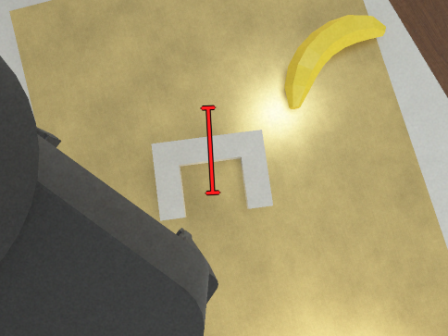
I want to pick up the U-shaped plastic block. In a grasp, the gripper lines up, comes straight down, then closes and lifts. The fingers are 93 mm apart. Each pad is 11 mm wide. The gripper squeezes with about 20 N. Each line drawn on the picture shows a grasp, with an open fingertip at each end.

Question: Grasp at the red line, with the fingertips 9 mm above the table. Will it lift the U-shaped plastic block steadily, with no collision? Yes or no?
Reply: Yes
